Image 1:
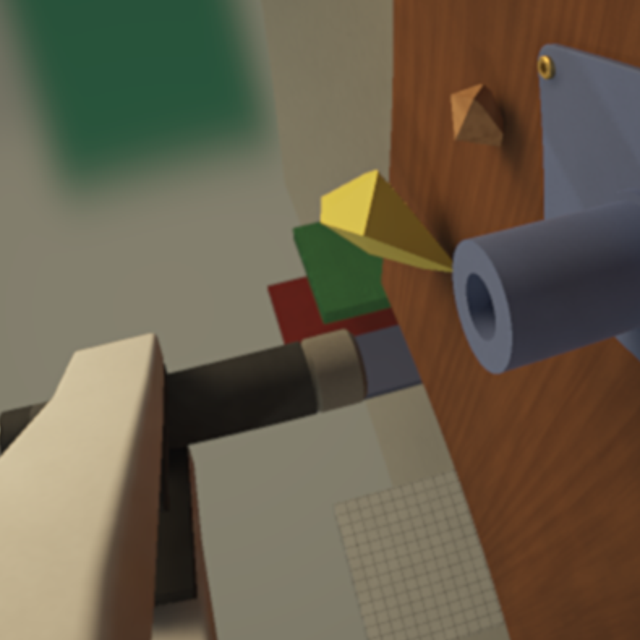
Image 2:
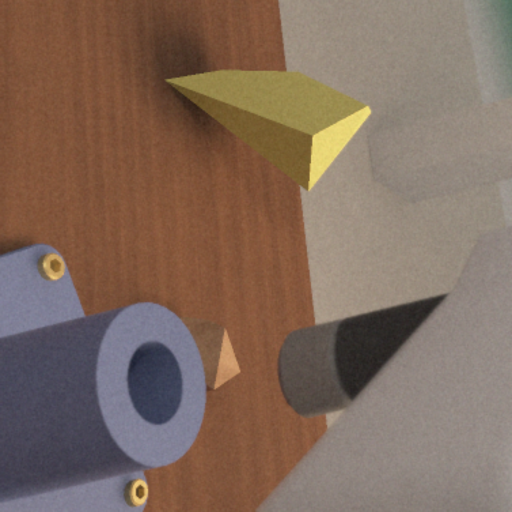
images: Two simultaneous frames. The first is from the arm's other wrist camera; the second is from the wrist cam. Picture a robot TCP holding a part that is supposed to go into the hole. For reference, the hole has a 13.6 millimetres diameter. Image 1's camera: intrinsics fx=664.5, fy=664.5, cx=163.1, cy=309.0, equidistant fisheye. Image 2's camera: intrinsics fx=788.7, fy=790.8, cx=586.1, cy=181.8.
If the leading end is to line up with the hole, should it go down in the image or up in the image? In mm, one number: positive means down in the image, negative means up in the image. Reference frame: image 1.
-4.2

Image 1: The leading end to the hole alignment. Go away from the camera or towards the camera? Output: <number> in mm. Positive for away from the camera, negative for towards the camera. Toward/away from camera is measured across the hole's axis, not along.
8.2

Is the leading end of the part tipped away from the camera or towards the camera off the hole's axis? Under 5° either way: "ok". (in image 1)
ok
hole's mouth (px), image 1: (480, 307)
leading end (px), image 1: (358, 364)
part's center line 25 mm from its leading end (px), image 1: (218, 399)
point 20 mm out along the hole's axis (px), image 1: (385, 333)
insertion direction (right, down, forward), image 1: [0.97, -0.24, -0.08]
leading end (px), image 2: (297, 374)
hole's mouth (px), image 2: (156, 382)
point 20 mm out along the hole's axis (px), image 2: (270, 354)
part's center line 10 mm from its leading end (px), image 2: (360, 359)
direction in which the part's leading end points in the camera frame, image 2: [-0.97, 0.24, 0.08]
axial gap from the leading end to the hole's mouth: 28.1 mm
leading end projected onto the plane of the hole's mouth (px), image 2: (124, 415)
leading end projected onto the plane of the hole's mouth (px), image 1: (501, 324)

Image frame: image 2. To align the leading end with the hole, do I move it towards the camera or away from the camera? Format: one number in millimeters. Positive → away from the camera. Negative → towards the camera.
8.3

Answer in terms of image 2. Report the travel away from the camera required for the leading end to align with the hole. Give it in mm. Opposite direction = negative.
8.3
